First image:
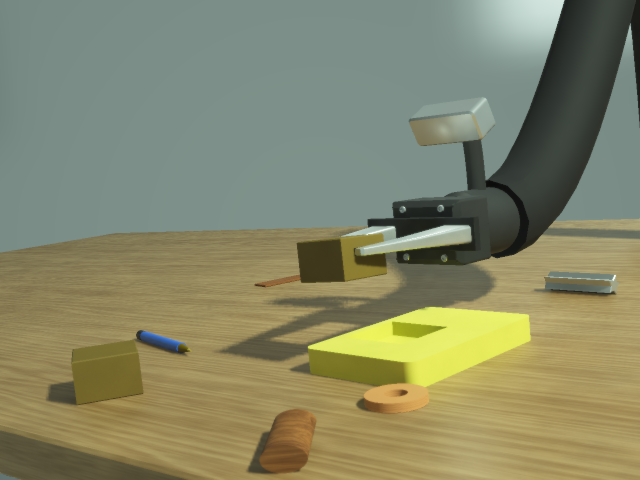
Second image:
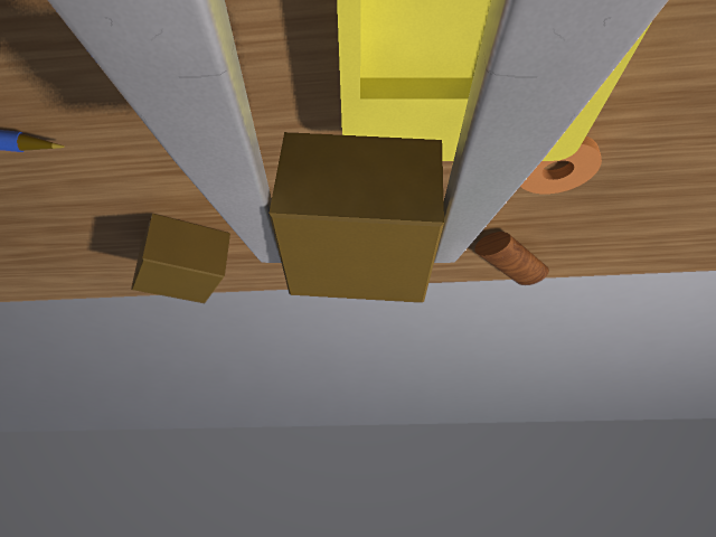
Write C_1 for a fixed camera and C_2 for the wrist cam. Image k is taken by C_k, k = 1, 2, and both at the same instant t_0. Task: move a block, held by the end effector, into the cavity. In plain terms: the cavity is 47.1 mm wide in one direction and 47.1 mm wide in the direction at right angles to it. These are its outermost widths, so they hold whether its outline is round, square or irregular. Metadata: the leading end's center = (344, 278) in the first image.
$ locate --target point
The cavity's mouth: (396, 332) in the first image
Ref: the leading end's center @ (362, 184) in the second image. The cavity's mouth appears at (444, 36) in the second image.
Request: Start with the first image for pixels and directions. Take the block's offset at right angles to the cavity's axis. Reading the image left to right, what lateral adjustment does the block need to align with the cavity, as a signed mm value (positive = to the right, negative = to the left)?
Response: +29.9 mm

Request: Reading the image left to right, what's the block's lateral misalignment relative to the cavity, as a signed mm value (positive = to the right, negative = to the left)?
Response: -29.9 mm

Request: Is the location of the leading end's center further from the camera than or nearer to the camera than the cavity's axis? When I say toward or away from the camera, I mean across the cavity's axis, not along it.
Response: further

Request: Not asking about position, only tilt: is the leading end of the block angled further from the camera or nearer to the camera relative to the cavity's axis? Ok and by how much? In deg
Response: nearer, 5°

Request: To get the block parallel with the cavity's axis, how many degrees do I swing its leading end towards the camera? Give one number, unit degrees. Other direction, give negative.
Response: -5

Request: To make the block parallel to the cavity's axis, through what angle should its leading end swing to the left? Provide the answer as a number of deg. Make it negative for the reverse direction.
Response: +1

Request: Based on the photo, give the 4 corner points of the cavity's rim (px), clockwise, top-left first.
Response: (344, 337), (391, 321), (448, 326), (401, 344)

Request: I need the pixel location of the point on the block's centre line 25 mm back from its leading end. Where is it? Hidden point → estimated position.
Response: (339, 239)

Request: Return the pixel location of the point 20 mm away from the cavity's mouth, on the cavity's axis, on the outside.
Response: (393, 301)

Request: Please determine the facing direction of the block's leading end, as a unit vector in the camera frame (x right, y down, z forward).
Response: [0.11, 0.99, 0.02]

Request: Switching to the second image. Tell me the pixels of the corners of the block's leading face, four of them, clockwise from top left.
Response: (287, 132), (438, 139), (422, 227), (301, 220)

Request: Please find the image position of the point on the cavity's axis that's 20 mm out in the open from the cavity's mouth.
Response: (449, 88)

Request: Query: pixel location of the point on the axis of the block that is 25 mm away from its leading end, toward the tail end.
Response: (356, 260)

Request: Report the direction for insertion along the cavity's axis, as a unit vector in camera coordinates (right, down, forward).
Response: [0.00, -0.89, 0.46]

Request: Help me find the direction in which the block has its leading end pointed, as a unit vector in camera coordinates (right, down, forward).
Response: [0.06, -0.86, 0.51]

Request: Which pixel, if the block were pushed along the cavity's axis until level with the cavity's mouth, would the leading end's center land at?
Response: (361, 88)

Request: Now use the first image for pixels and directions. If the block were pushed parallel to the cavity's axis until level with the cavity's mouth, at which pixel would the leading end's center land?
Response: (349, 335)

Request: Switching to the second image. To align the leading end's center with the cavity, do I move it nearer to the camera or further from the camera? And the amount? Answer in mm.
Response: nearer, 16.3 mm

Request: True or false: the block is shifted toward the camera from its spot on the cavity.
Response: False

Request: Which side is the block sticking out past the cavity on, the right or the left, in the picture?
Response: left

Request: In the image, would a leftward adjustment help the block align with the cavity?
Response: No
